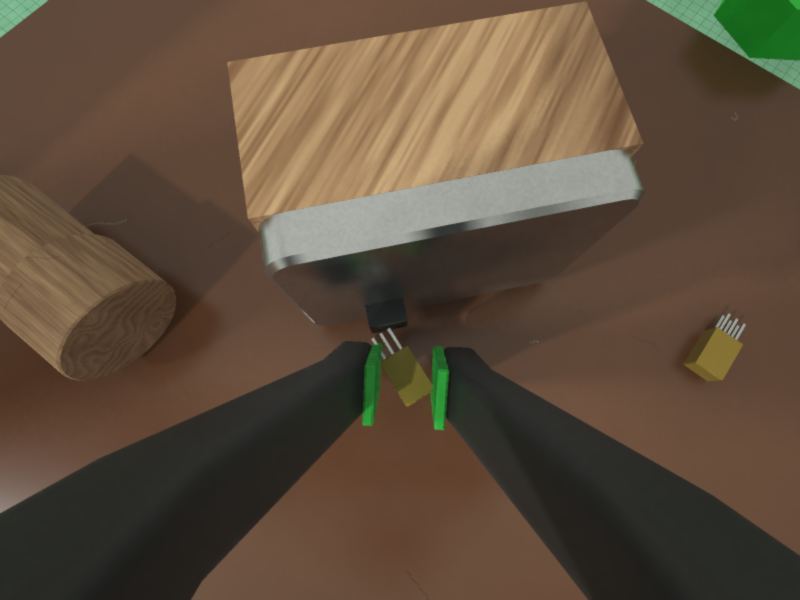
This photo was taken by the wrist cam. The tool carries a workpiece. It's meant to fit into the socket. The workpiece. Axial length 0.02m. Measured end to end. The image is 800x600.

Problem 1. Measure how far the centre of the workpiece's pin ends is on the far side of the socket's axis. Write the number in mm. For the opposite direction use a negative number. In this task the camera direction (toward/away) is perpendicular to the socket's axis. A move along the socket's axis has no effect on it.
0.9

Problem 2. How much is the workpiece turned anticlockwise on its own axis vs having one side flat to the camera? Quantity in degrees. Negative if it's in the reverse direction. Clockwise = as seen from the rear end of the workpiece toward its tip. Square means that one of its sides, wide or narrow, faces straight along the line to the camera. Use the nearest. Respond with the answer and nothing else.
-3

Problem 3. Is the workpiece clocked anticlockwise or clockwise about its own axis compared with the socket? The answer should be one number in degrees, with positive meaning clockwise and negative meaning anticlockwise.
0

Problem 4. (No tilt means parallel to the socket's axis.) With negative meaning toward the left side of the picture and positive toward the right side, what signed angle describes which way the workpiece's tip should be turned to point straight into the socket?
+20°

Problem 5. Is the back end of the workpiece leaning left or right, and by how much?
Right, 20°
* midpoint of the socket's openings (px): (389, 327)
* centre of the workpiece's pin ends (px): (380, 334)
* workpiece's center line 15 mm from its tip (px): (409, 381)
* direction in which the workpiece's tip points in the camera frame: [-0.53, -0.83, 0.18]
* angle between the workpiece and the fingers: 74 degrees
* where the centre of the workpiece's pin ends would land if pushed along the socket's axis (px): (379, 330)
